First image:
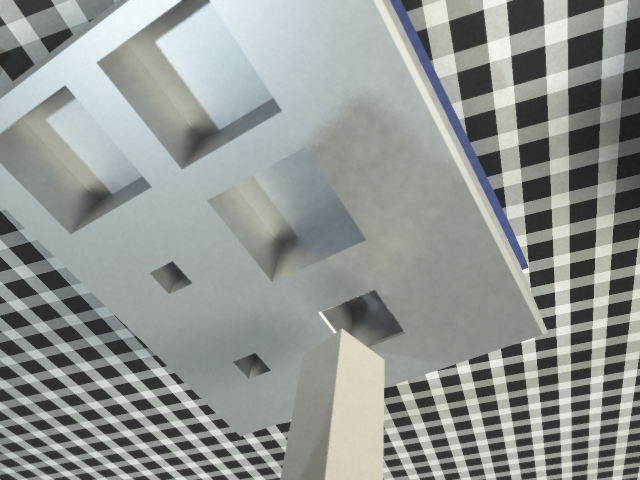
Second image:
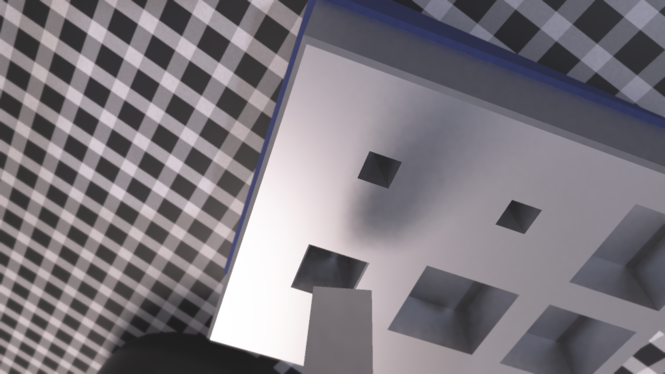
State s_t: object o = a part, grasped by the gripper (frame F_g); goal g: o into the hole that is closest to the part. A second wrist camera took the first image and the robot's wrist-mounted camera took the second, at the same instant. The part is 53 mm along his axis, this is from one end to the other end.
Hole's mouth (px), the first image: [362, 323]
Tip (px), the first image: [343, 358]
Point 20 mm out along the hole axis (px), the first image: [361, 392]
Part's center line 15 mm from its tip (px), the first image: [337, 418]
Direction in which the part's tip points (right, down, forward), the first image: [0.11, -0.56, 0.82]
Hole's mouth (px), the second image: [329, 275]
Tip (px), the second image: [341, 309]
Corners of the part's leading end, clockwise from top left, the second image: [313, 286], [371, 290], [367, 331], [312, 327]
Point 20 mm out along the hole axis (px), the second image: [321, 343]
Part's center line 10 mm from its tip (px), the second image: [339, 346]
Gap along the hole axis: 12 mm
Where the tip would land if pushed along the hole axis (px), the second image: [344, 270]
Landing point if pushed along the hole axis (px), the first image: [345, 319]
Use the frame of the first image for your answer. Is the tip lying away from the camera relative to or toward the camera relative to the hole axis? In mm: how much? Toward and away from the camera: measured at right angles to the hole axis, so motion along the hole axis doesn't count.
Toward, 1 mm
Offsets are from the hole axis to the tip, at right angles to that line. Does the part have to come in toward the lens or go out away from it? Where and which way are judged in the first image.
out
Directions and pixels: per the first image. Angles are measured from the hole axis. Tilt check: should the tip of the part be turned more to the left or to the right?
left
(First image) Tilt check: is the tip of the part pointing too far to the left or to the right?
right
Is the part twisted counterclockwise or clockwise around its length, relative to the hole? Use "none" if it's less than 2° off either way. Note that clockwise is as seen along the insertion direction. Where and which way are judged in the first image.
Counterclockwise
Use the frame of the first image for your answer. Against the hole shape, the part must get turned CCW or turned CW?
CW
